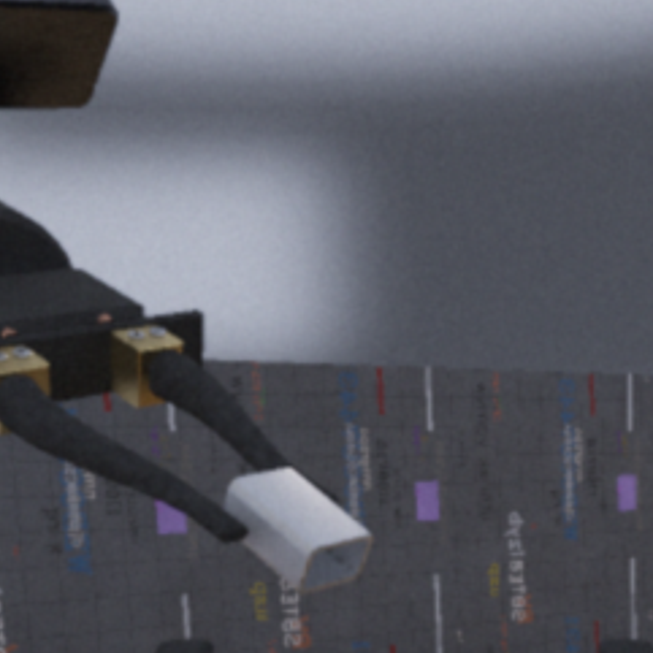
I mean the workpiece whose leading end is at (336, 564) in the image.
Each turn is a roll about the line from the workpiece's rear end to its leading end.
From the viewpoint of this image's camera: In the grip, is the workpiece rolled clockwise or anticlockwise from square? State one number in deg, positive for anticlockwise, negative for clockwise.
-7
